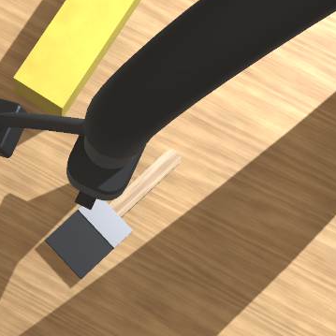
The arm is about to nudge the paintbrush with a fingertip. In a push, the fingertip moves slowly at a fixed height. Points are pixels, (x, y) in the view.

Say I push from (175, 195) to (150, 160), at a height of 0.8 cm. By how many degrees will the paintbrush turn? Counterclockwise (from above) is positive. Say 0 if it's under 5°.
16
